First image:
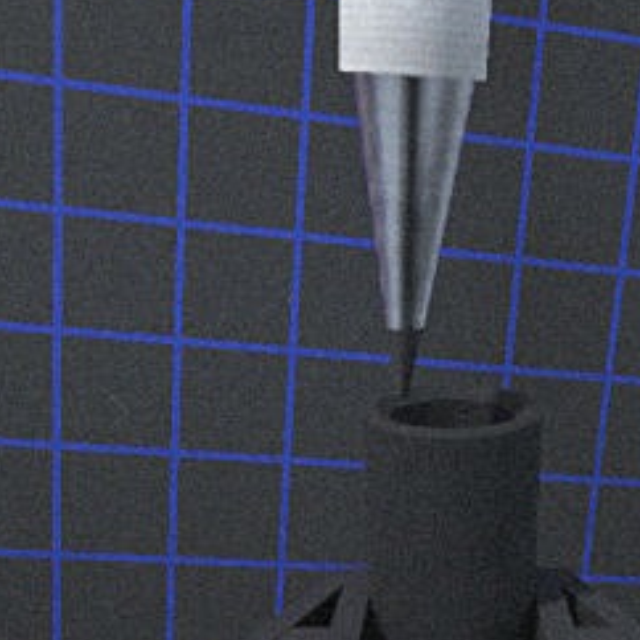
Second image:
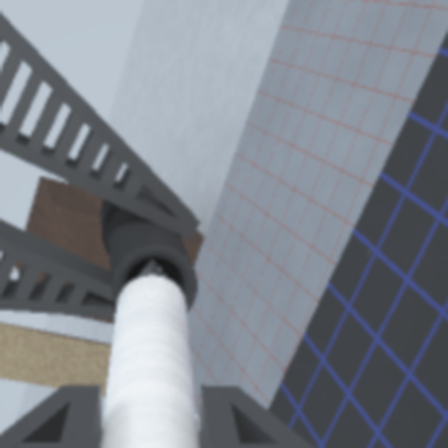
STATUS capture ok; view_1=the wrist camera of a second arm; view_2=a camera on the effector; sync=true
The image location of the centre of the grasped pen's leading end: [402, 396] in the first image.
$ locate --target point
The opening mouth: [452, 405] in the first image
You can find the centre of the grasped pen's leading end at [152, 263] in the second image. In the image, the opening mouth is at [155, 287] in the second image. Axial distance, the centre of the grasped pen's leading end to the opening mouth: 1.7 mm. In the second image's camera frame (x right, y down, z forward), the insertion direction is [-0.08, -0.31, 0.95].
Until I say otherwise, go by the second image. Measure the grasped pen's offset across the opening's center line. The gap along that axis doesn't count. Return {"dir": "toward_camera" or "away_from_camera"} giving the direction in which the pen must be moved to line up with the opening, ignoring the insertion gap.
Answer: {"dir": "away_from_camera"}

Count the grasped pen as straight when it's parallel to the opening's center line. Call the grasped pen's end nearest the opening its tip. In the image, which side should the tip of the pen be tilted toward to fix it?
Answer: Left

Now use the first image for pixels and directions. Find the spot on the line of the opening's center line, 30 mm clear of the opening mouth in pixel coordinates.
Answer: [452, 14]

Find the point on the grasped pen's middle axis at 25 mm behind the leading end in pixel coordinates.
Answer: [413, 61]

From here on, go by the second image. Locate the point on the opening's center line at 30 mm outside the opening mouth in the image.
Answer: [168, 344]

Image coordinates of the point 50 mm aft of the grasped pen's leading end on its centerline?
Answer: [150, 378]

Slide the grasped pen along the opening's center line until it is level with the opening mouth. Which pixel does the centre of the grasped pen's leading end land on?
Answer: [151, 260]

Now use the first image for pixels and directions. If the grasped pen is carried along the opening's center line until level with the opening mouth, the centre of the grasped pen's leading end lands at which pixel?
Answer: [402, 414]

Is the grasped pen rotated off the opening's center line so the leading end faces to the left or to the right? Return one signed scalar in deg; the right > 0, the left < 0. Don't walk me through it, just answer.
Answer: -3.3

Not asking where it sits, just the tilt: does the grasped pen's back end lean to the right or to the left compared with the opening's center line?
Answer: Right
